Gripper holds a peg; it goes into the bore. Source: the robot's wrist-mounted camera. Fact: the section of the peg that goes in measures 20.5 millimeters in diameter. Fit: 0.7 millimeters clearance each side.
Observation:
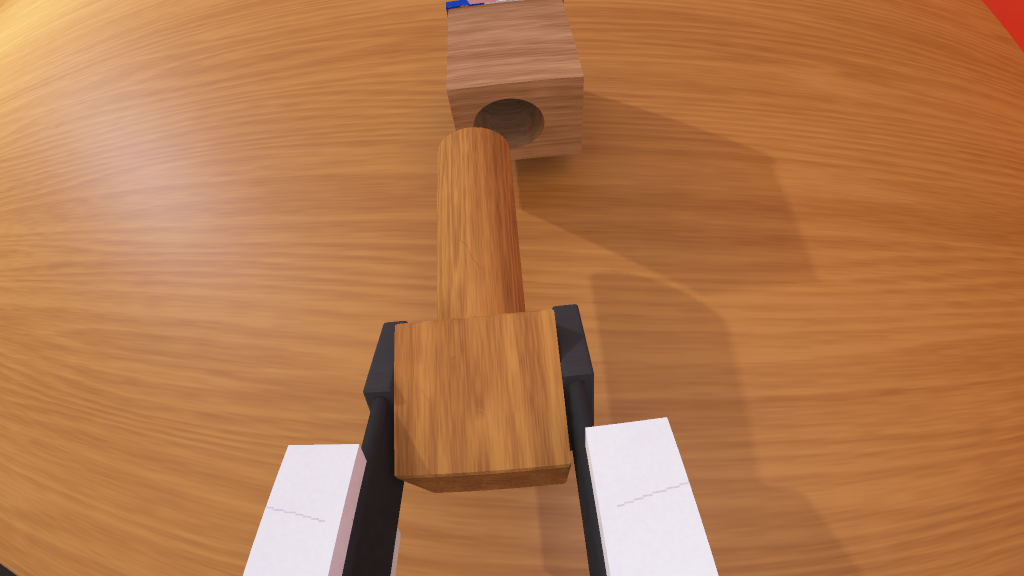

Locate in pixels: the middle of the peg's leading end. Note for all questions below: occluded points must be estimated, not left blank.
[473, 147]
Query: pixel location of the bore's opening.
[509, 124]
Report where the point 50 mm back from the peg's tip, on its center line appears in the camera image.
[480, 304]
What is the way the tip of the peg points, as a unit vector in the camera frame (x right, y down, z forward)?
[-0.07, -0.88, 0.46]
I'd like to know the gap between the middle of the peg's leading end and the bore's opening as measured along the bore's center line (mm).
12 mm
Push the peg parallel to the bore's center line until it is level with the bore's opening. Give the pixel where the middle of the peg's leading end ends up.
[472, 118]
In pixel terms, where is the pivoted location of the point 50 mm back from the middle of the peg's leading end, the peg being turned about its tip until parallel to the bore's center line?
[480, 304]
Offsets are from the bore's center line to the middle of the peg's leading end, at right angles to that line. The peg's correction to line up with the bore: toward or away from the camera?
Away
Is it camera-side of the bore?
Yes.
